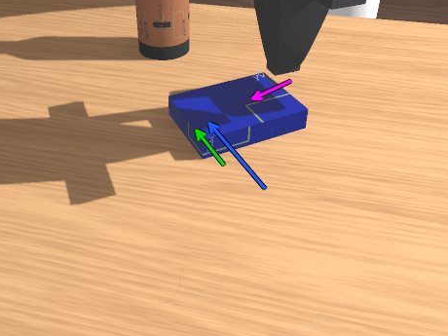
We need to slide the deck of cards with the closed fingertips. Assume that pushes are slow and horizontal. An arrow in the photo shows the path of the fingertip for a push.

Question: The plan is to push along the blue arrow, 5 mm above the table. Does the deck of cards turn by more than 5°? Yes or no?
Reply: Yes
